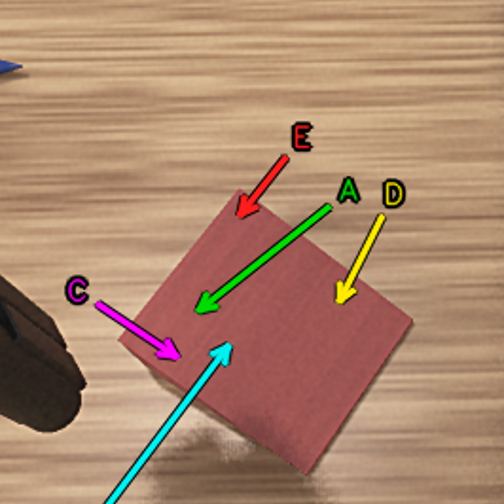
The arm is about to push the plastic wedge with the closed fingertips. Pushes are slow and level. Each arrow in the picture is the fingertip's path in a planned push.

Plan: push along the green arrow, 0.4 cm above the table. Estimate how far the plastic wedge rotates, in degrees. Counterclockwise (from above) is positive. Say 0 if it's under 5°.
29

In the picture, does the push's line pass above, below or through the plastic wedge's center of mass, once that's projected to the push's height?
Above it

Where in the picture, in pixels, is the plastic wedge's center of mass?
(253, 320)

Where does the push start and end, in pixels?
From (328, 207) to (199, 310)
